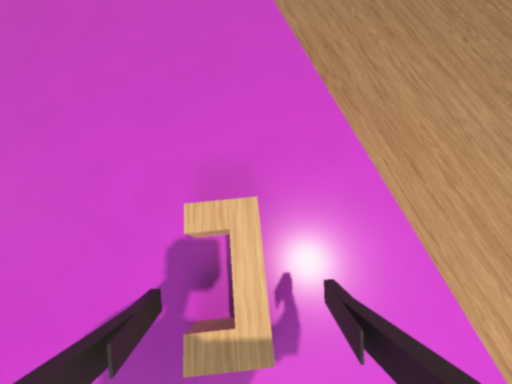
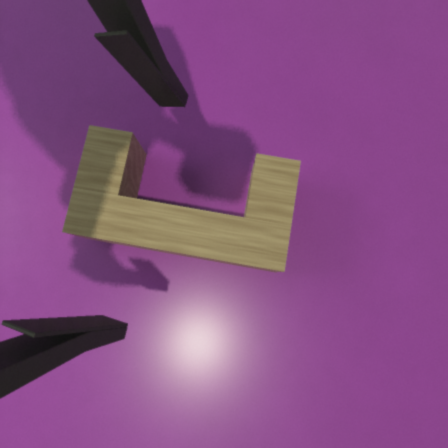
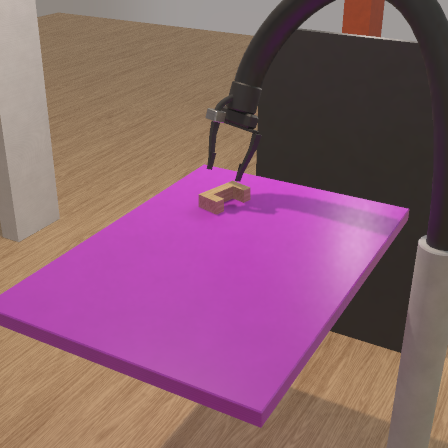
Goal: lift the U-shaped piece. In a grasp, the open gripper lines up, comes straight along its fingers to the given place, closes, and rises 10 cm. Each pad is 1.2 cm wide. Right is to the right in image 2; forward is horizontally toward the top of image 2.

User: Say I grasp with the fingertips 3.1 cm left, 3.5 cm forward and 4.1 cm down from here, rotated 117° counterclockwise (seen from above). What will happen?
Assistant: It's held firmly, and lifts cleanly.
